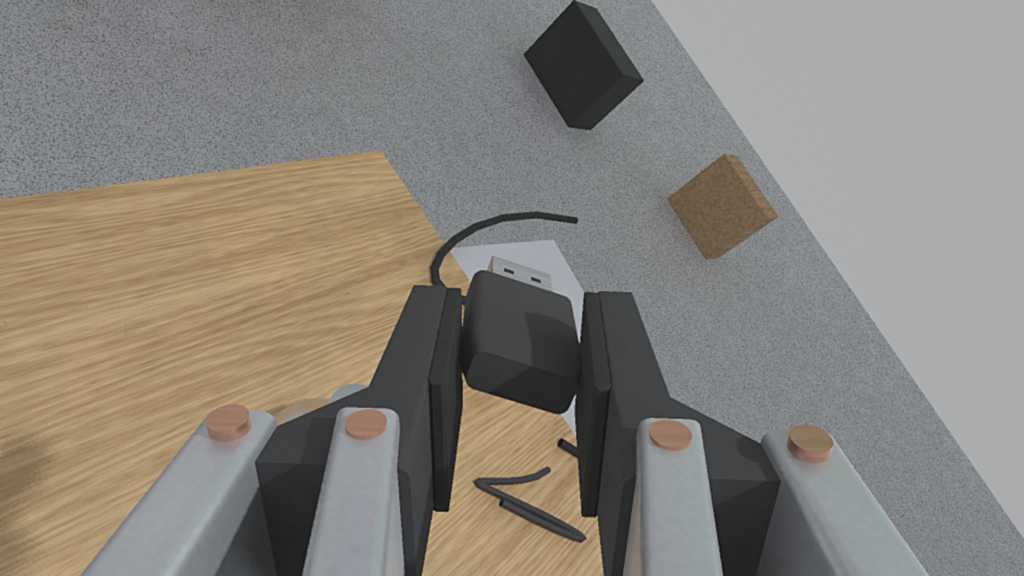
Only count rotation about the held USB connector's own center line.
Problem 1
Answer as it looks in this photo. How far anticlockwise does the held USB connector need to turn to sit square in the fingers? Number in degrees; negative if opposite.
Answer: 18

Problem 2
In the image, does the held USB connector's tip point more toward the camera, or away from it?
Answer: Away
